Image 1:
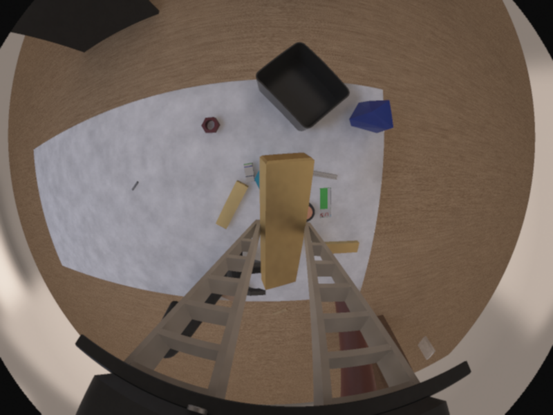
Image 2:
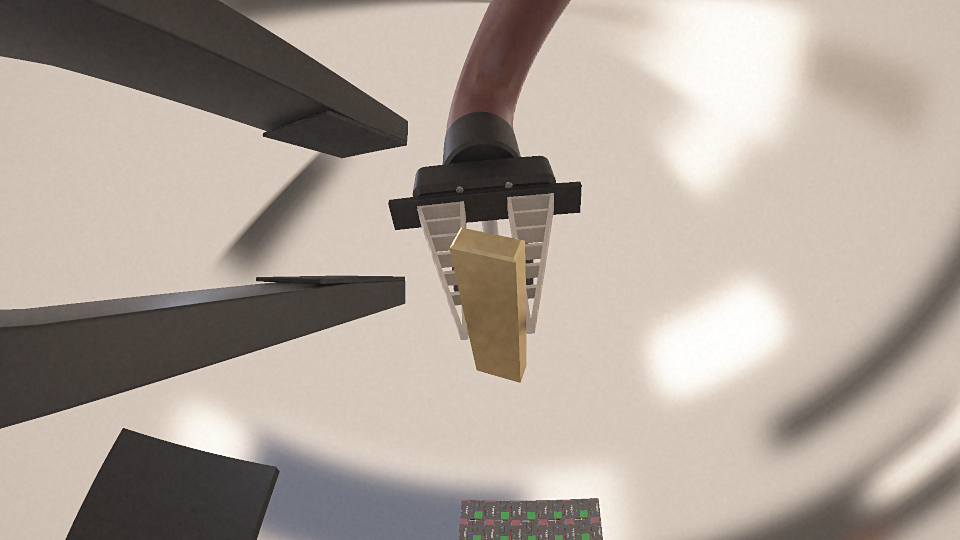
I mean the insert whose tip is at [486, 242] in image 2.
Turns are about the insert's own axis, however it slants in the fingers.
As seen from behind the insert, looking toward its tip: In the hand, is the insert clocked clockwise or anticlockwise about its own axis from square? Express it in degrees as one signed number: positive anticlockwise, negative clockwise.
24
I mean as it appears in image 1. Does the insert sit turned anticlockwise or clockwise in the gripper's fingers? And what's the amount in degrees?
24 degrees anticlockwise
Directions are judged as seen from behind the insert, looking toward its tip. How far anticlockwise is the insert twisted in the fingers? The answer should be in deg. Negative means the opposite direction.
24
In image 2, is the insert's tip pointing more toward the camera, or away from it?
Toward
